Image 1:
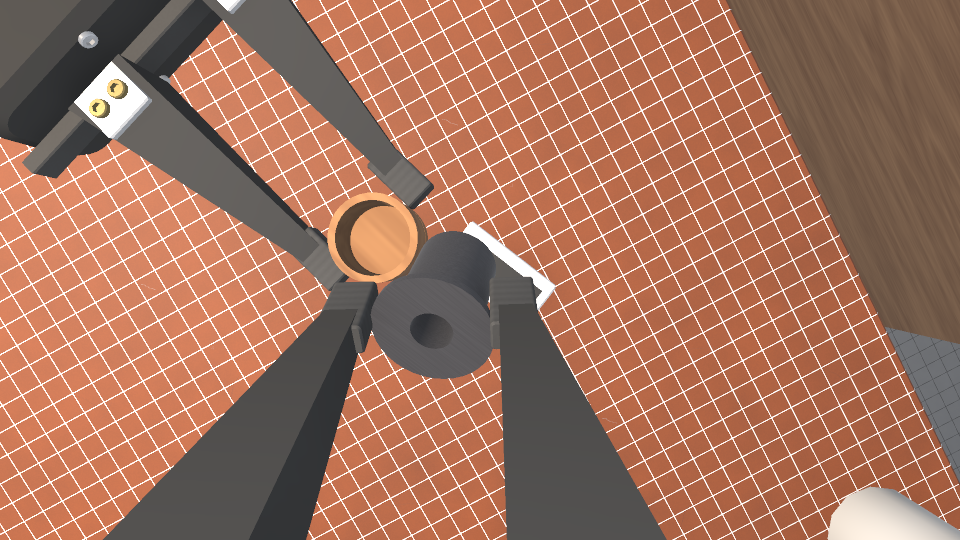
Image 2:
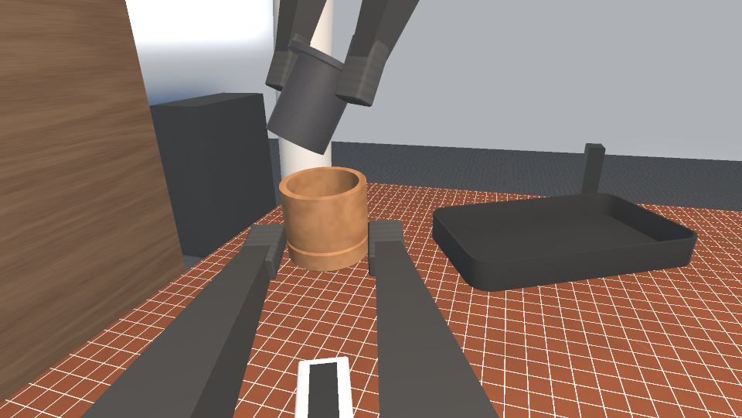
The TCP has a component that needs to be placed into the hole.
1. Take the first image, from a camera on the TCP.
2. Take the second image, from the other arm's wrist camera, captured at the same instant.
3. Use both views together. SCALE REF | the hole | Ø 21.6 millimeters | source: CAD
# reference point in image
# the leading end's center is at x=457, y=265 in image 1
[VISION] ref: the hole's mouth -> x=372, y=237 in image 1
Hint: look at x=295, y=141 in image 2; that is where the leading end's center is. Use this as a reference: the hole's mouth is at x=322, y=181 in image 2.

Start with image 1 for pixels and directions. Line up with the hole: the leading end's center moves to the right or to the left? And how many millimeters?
Left, 25 mm

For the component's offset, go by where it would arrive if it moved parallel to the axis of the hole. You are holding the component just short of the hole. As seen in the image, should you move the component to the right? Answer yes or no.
No
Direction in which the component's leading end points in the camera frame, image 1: [0.17, -0.53, 0.83]
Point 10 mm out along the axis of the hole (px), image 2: x=319, y=149
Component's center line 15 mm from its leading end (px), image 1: x=444, y=297

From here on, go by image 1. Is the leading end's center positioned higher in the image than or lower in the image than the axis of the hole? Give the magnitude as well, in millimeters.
Lower, 8 mm

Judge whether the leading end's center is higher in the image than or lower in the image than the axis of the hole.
Lower

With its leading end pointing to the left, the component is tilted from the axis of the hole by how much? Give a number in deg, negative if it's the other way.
-8
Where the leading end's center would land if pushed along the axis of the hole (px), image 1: x=458, y=265
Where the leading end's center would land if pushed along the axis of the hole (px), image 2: x=297, y=157

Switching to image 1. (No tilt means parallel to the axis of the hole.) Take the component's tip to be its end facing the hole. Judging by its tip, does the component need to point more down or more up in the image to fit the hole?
down

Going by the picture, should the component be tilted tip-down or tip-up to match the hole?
tip-down
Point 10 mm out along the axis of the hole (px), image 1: x=363, y=236
